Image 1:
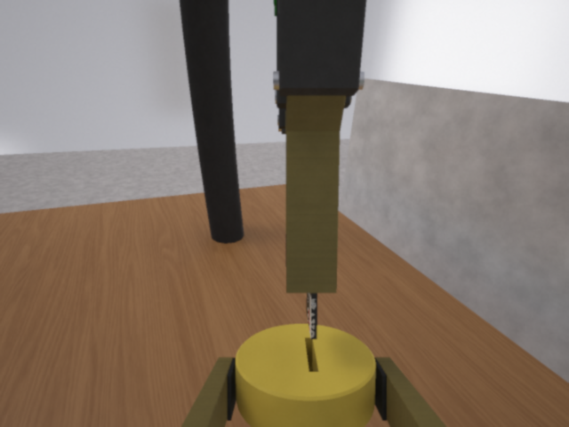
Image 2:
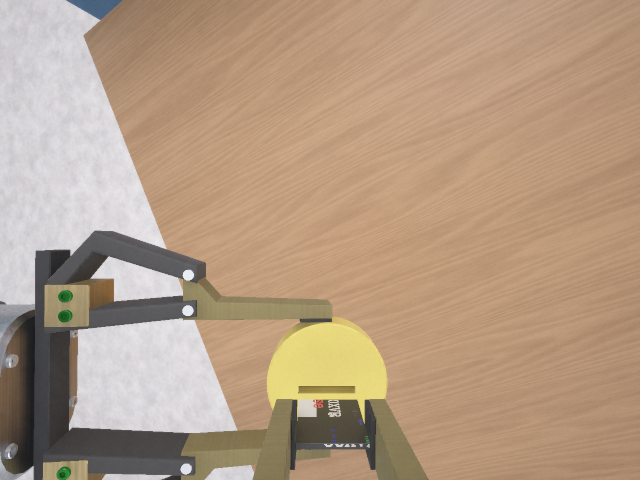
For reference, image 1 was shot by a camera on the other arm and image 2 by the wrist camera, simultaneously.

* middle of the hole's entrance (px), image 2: [326, 389]
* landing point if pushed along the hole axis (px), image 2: [326, 389]
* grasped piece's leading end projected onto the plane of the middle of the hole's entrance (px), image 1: [310, 353]
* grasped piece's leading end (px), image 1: [311, 324]
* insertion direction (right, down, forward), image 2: [-0.03, -0.01, 1.00]
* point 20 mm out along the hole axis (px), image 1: [311, 303]
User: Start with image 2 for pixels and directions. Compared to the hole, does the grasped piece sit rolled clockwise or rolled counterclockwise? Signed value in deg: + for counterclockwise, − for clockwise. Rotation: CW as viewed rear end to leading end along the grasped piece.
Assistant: 0
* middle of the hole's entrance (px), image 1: [310, 353]
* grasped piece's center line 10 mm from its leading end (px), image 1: [311, 299]
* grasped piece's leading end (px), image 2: [328, 401]
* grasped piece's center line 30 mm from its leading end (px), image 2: [332, 443]
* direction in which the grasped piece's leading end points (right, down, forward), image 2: [-0.03, -0.01, 1.00]
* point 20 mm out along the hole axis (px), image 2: [329, 411]
